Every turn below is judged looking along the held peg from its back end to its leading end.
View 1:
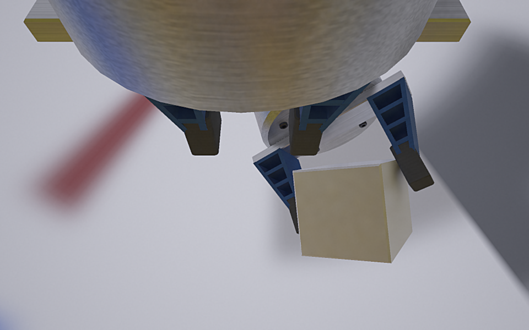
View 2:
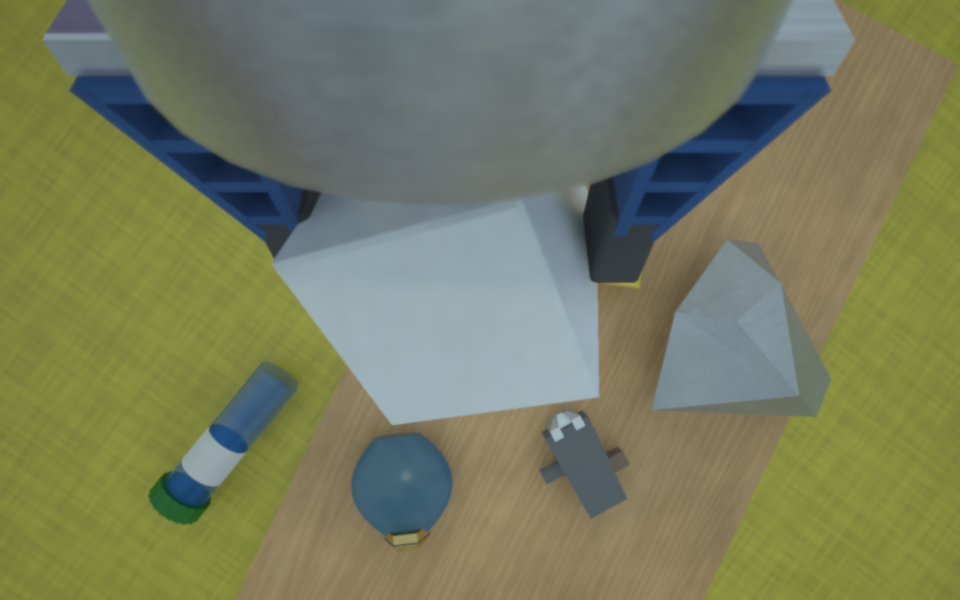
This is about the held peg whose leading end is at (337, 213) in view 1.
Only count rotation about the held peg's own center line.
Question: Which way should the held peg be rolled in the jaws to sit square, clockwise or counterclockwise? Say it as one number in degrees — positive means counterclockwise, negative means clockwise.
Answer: -21.8

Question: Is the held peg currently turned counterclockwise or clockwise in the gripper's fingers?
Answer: Counterclockwise
